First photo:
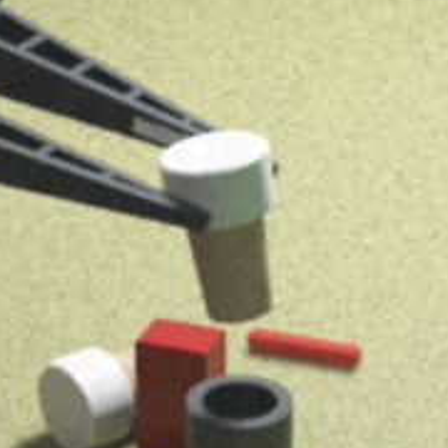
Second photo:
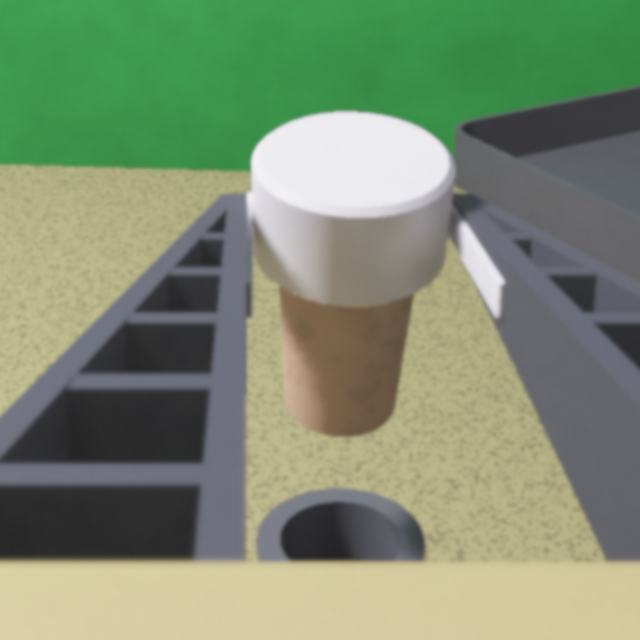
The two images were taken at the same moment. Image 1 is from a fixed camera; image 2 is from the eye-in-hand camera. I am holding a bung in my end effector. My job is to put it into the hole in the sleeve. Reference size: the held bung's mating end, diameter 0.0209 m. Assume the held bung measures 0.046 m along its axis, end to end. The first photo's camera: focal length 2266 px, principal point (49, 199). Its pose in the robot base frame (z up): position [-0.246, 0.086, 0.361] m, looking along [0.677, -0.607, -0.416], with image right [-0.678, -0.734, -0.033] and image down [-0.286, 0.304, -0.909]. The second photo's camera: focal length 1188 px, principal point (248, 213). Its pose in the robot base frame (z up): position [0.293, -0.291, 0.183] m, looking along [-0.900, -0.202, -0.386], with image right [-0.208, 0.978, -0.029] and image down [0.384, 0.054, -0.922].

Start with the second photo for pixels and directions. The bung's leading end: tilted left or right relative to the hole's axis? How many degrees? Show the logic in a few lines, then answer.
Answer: Leading end at (340, 399)
30 mm back along its center line: (348, 249)
If it were straight, that would be at (340, 232)
The difference has a component of 8.0 px right
At about 6.54 px/mm, that's 8.0 / 6.54 = 1.2 mm
Its upper end leans asin(1.2 / 30) = 2° that way, so its leading end points left
Answer: left, 2 deg

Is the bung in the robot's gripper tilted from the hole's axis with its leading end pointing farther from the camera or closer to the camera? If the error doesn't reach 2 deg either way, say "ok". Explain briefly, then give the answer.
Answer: If it were straight, the bung would be seen about 58° from end-on
It's seen about 49° from end-on
Its upper end leans 58 - 49 = 9° closer to the camera, so its leading end points farther from the camera
Answer: farther
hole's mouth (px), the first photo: (239, 400)
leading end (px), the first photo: (240, 309)
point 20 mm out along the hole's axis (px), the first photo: (240, 336)
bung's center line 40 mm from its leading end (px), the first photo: (216, 172)
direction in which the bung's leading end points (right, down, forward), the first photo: [0.19, 0.92, 0.34]
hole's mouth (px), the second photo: (340, 538)
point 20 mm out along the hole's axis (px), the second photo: (340, 441)
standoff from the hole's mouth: 28.2 mm
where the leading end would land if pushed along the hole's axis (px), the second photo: (340, 538)
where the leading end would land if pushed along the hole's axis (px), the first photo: (239, 400)

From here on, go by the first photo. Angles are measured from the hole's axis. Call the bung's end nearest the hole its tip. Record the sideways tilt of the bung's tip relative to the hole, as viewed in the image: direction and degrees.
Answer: Right, 9°

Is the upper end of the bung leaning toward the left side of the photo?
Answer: Yes
